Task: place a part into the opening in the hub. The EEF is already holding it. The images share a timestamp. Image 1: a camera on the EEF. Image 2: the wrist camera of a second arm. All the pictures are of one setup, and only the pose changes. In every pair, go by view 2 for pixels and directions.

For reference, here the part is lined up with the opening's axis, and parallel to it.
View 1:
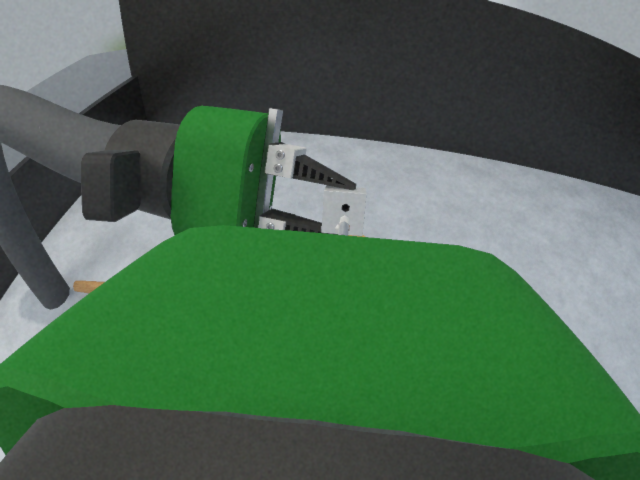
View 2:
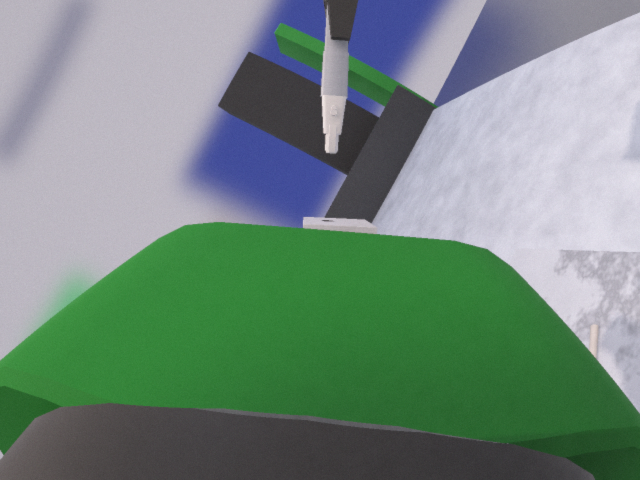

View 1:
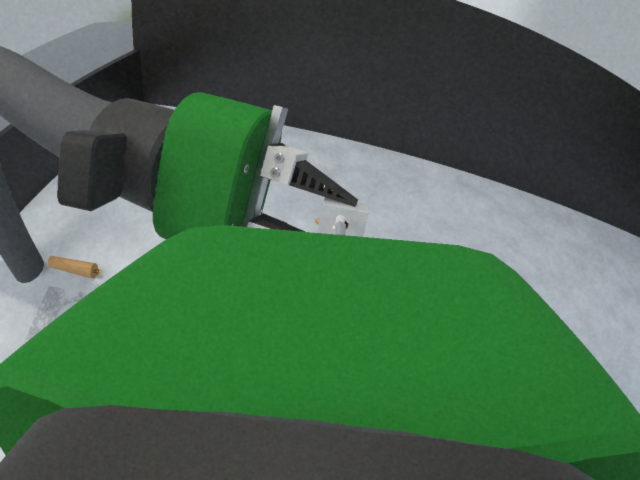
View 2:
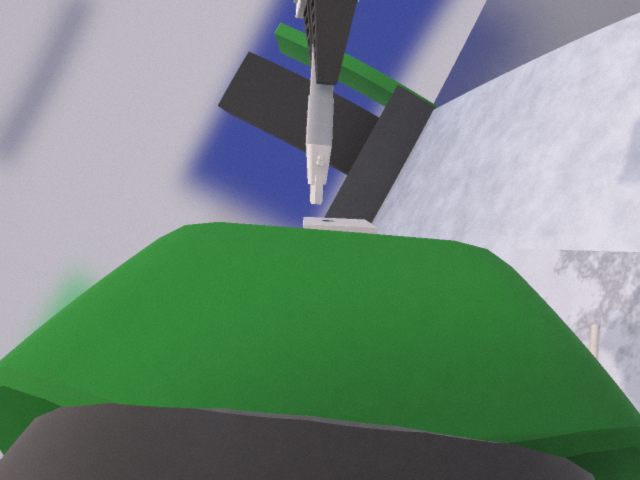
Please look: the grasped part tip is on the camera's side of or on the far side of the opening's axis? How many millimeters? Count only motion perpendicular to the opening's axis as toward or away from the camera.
camera's side, 3 mm
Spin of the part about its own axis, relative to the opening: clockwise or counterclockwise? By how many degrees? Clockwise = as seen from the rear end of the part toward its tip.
counterclockwise, 16°
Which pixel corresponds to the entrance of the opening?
(327, 220)
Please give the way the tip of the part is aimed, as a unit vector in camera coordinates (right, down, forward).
[-0.05, 0.99, 0.14]

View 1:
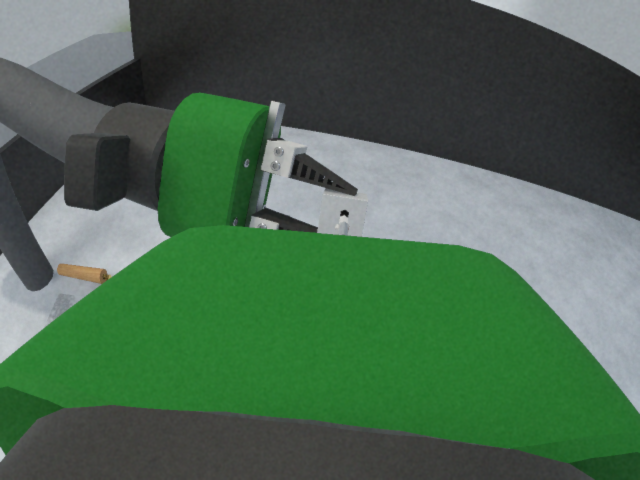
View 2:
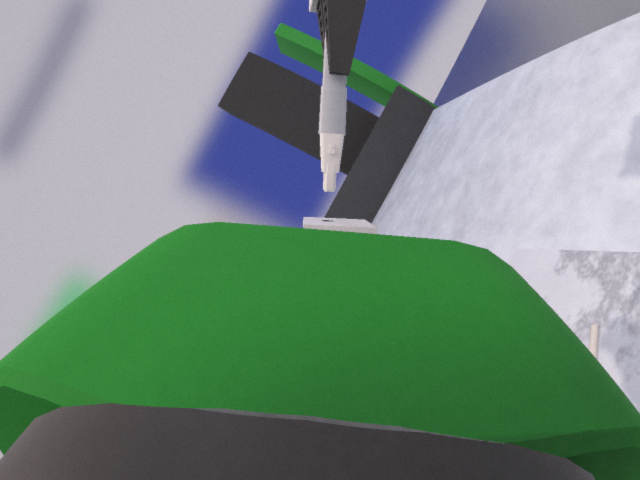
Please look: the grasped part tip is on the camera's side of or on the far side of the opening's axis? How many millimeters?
0 mm
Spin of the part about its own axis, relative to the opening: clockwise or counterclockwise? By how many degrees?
0°
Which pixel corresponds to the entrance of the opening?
(327, 220)
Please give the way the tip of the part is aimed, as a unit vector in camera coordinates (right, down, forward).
[-0.05, 0.99, 0.16]

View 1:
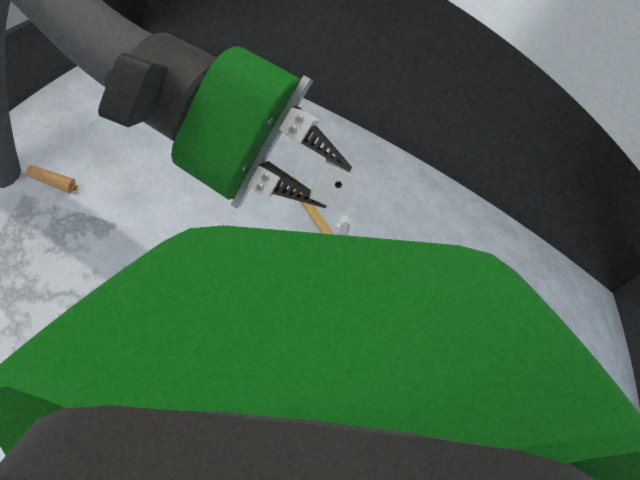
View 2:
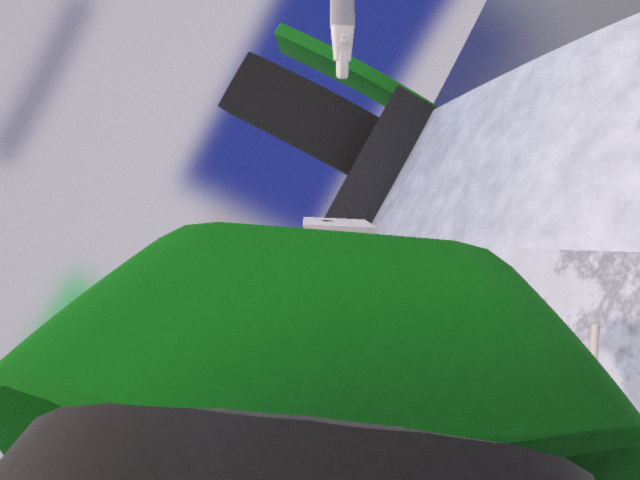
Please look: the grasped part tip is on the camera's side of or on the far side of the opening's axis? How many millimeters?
far side, 2 mm
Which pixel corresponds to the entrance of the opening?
(327, 220)
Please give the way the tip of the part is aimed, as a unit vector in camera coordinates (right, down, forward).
[-0.01, 0.96, 0.28]

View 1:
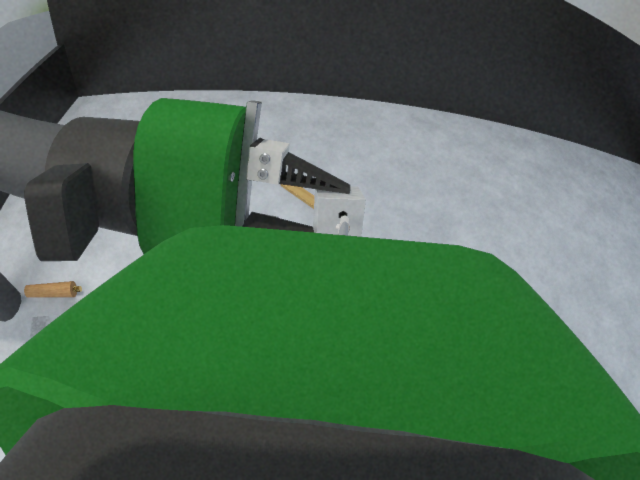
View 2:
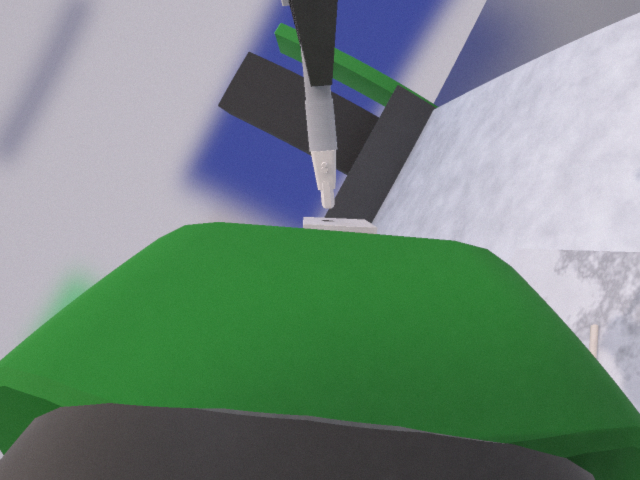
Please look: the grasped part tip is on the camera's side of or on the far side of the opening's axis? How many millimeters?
0 mm
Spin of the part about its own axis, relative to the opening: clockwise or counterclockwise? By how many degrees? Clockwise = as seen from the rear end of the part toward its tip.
clockwise, 6°
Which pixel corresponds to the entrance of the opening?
(327, 220)
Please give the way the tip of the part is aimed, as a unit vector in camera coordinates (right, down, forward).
[0.09, 0.93, 0.36]

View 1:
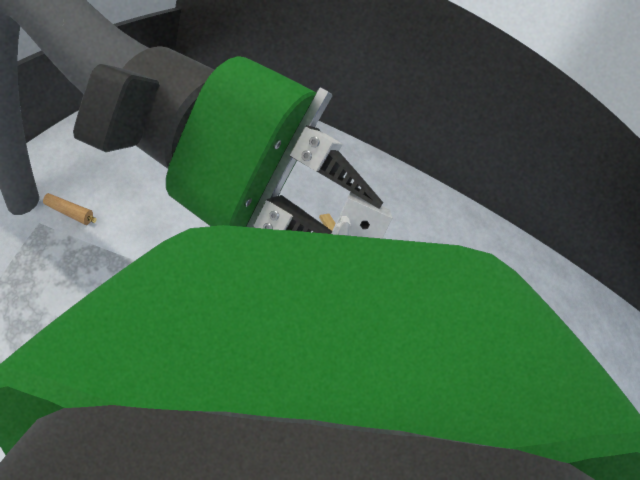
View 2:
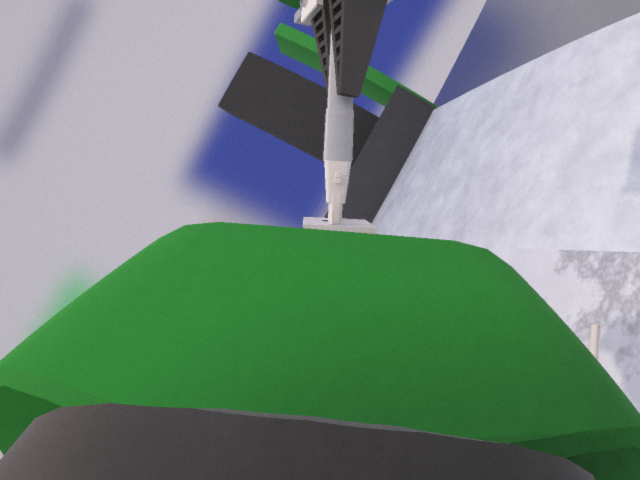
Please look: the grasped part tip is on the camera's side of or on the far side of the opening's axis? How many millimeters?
camera's side, 10 mm
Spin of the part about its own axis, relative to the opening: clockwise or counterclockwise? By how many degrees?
clockwise, 1°
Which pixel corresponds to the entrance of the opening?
(327, 220)
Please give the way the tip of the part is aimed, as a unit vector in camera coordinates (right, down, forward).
[-0.05, 0.99, 0.13]
